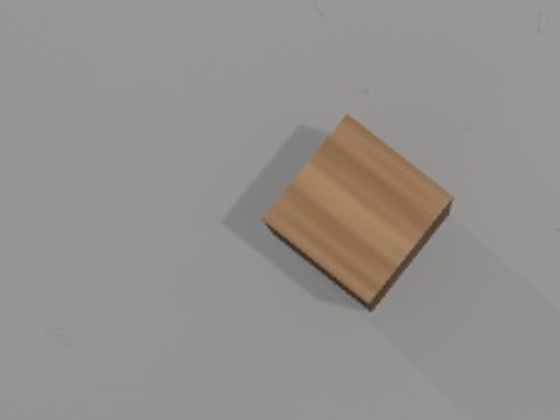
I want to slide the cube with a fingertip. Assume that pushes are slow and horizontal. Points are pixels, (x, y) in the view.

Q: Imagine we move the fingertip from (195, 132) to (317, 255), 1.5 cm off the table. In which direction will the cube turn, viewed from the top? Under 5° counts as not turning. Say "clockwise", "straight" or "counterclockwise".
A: counterclockwise
